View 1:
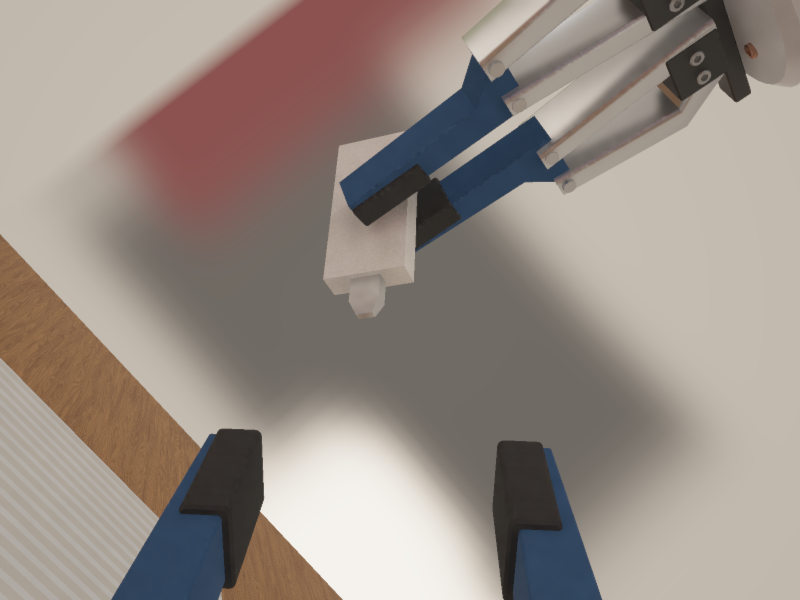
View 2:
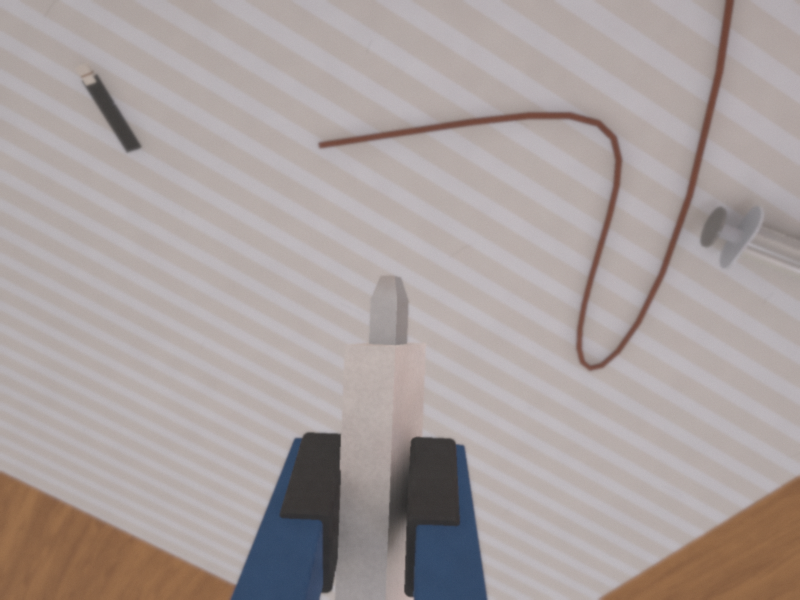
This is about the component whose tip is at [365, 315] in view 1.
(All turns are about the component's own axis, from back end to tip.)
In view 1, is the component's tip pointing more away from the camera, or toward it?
toward
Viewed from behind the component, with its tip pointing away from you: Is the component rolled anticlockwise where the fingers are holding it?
yes
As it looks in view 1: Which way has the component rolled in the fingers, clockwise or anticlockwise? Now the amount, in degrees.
clockwise, 11.8°
